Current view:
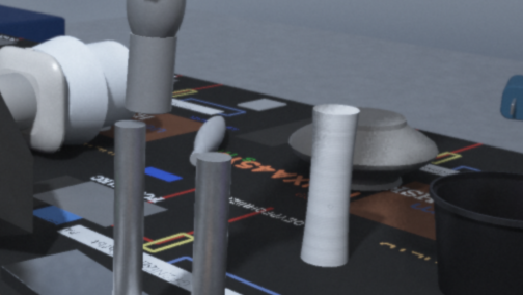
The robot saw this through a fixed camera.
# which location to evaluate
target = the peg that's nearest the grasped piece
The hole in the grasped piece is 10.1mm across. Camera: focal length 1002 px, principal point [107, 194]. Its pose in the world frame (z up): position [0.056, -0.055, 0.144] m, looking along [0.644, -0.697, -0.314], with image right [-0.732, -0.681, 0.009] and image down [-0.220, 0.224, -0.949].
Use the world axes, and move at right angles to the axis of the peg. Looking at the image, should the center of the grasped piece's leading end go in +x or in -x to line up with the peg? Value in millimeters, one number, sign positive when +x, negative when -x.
+2
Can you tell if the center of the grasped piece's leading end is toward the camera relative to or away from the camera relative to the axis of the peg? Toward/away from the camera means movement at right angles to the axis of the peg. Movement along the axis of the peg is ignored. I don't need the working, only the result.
away
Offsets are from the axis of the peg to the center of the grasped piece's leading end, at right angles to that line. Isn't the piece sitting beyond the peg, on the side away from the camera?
Yes
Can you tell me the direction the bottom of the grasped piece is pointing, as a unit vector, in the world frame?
[0.03, 0.05, -1.00]
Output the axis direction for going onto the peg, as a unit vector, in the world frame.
[0.00, 0.00, -1.00]
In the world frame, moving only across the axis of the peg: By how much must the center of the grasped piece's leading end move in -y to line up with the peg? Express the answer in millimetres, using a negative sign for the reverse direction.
-6
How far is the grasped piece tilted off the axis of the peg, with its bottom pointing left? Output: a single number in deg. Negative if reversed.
+3.1
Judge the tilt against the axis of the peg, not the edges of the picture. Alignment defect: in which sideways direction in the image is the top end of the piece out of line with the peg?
Right
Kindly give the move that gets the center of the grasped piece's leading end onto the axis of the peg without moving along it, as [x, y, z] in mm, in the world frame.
[1.9, 5.6, 0.0]
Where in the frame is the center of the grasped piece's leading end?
[147, 109]
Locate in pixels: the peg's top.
[130, 124]
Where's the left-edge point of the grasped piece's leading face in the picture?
[124, 107]
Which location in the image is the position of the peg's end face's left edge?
[114, 123]
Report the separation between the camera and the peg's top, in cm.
30.0 cm
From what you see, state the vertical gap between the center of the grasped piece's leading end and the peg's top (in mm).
4 mm
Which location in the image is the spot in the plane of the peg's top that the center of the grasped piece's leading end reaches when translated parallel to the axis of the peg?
[147, 121]
